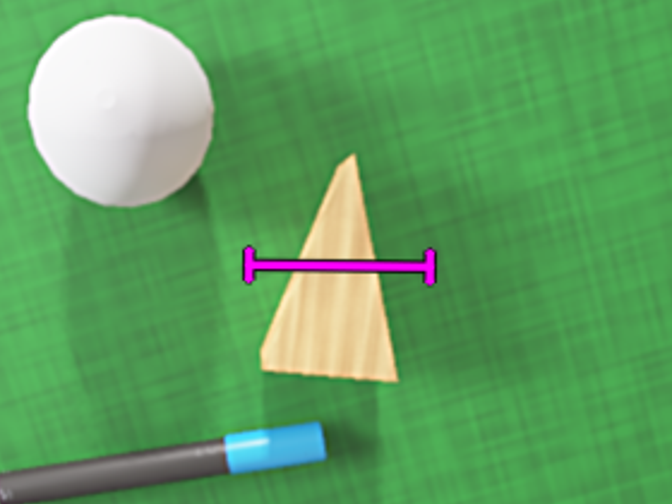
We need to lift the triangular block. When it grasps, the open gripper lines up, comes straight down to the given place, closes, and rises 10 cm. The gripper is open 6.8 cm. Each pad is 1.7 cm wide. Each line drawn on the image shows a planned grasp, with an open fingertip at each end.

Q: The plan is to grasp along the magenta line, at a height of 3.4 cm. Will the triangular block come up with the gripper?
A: Yes
